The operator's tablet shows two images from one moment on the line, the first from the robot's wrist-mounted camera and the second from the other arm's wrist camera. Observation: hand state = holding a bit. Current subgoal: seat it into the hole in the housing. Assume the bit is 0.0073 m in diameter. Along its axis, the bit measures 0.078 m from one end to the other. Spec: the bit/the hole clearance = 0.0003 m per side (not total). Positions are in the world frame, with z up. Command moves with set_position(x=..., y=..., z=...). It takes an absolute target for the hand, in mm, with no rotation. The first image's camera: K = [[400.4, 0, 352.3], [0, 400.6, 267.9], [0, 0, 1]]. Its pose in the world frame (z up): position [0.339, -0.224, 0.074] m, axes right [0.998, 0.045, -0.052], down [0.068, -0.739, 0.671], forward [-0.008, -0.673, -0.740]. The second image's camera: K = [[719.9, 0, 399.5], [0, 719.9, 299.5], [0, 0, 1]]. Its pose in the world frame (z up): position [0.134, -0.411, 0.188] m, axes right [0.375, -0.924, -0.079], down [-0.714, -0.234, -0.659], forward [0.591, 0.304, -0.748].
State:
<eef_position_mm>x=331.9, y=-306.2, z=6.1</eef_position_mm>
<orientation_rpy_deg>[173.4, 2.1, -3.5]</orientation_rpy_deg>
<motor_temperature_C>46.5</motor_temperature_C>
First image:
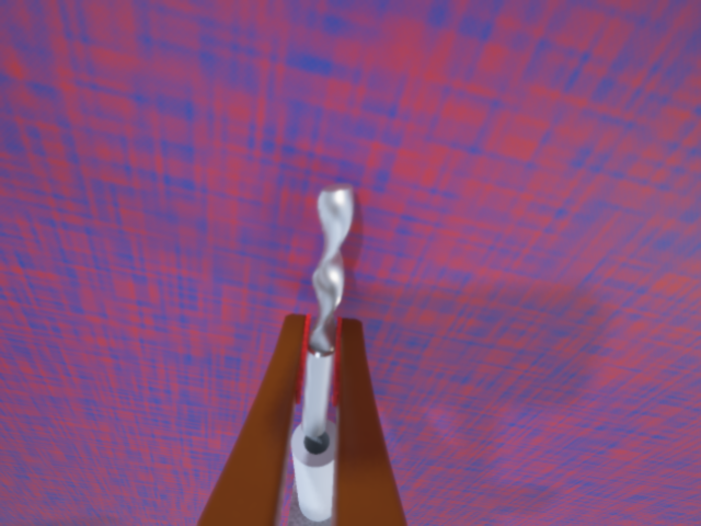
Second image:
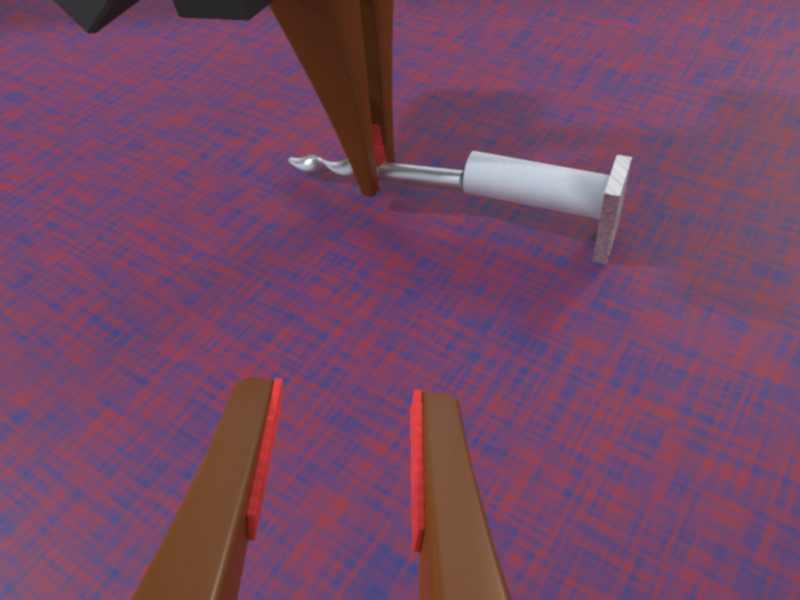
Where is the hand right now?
x=331.9, y=-306.2, z=6.1
